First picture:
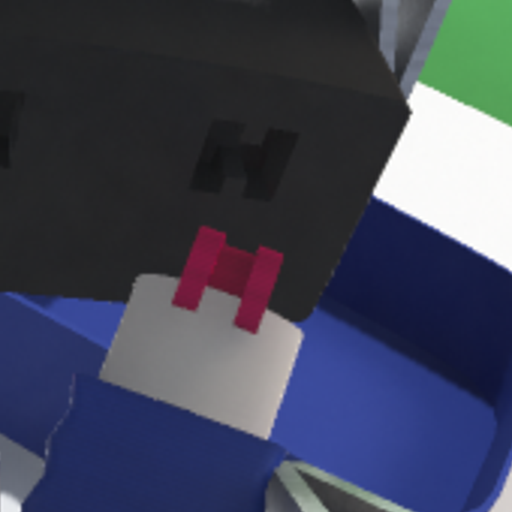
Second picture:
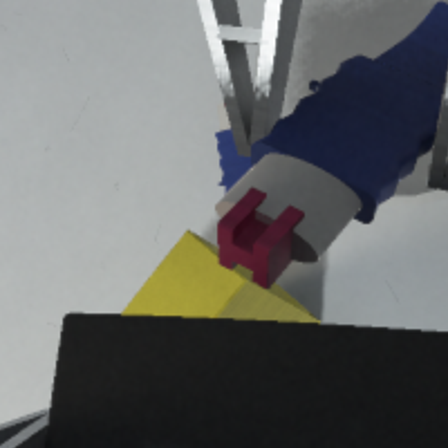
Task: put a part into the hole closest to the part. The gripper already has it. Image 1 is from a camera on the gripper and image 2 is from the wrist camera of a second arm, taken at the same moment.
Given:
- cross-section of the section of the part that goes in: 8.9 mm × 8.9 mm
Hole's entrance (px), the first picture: (243, 161)
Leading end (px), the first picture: (238, 257)
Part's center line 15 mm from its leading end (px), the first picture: (191, 384)
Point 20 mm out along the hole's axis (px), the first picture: (279, 285)
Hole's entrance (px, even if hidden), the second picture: (209, 336)
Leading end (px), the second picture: (242, 257)
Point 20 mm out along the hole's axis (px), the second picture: (230, 198)
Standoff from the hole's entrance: 12 mm
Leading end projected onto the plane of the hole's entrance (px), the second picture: (230, 343)
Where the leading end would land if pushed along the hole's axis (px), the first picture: (219, 183)
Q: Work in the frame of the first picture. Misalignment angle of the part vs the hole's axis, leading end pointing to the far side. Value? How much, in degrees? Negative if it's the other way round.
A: -15
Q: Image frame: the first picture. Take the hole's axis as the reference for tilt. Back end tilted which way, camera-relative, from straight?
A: Away from the camera.
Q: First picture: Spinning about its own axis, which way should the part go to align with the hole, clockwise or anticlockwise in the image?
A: It should go clockwise.
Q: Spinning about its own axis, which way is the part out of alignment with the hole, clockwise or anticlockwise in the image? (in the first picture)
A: It's out anticlockwise.
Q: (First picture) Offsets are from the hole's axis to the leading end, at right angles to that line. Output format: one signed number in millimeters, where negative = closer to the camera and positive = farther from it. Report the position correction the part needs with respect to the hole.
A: -2
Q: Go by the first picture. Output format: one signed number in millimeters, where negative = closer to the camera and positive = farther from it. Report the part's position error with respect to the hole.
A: 2
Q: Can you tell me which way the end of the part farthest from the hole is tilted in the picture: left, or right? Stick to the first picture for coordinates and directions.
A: Left
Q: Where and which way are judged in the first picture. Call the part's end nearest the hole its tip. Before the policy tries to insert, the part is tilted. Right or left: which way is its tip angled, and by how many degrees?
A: Right, 31 degrees
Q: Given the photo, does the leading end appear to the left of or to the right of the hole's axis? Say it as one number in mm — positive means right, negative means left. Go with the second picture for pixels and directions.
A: 3
